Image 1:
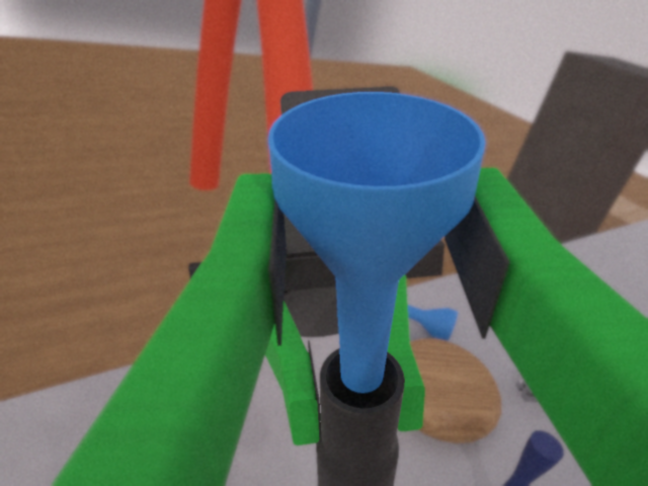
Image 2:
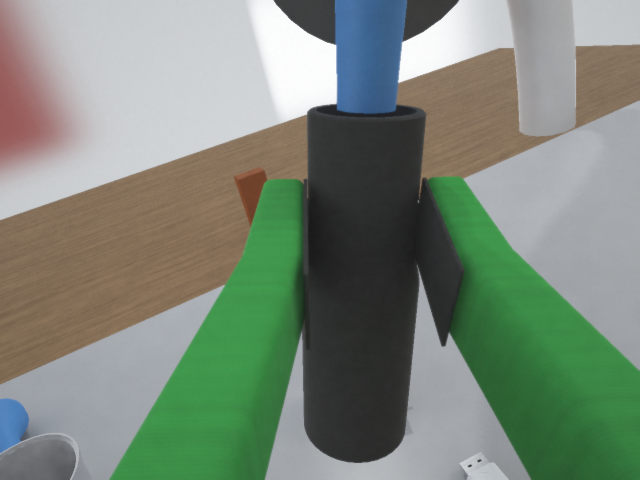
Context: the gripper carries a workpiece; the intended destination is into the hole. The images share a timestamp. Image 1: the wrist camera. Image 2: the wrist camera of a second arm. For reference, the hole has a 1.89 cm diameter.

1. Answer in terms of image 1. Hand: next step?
It's lined up and straight, so push it straight in.
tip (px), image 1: (361, 374)
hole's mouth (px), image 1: (361, 376)
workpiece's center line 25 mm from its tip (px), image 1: (365, 308)
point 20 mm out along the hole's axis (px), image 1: (365, 325)
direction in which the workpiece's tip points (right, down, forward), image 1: [0.02, 0.78, 0.63]
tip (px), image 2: (366, 109)
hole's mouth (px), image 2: (366, 109)
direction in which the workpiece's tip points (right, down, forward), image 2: [-0.01, 0.92, 0.40]
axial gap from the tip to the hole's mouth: 0 mm
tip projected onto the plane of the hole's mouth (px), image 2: (366, 110)
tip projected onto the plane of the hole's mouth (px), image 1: (361, 374)
